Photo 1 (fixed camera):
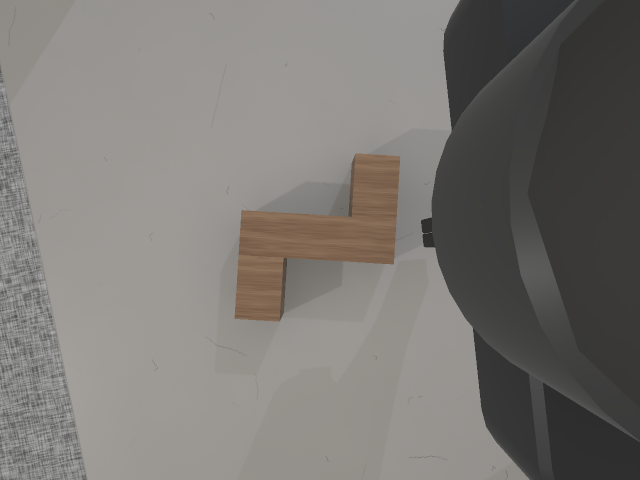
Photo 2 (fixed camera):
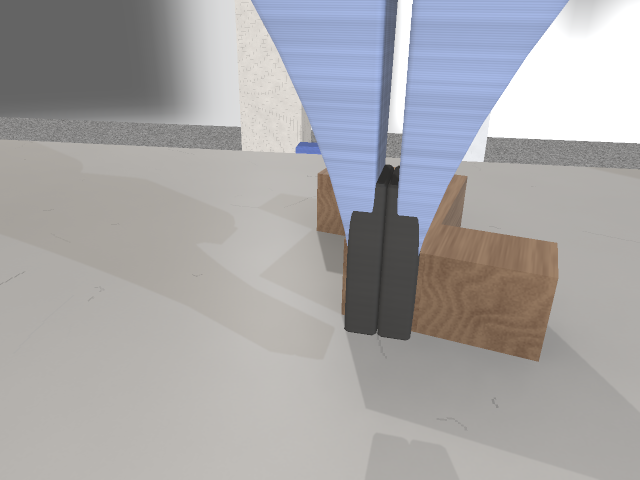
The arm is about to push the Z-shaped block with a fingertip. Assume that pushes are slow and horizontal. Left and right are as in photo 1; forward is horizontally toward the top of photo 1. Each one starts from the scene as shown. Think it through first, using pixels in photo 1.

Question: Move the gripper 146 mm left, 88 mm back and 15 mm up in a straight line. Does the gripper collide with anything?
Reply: Path of the gripper's tip: [436, 232] to [136, 418]
Height above the table: 16 mm to 32 mm
After 18 mm, a finger hits the Z-shaped block at [394, 237].
Answer: Yes

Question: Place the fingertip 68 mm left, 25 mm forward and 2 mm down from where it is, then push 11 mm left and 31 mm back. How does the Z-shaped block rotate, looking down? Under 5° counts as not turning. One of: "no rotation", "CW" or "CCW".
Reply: Center of mass: [317, 237]
Path: [303, 184] to [281, 244]
Looking along the push, its line passes 16 mm right of the center of mass.
Pushing on the right turns it counterclockwise.
Answer: CCW

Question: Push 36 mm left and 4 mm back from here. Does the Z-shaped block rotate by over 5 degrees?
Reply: Center of mass: [317, 237]
Path: [436, 232] to [365, 239]
Looking along the push, its line passes 3 mm left of the center of mass.
That leaves almost no lever to turn it.
Answer: No

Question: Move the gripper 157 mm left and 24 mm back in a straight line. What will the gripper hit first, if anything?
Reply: Path of the gripper's tip: [436, 232] to [128, 278]
Height above the table: 16 mm to 16 mm
After 15 mm, a finger hits the Z-shaped block at [395, 223].
Answer: The Z-shaped block

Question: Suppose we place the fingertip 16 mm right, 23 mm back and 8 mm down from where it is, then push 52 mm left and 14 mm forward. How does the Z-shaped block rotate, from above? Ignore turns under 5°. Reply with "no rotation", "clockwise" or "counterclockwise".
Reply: Center of mass: [317, 237]
Path: [462, 276] to [363, 250]
The line of the push goes through the center of mass.
That leaves almost no lever to turn it.
Answer: no rotation
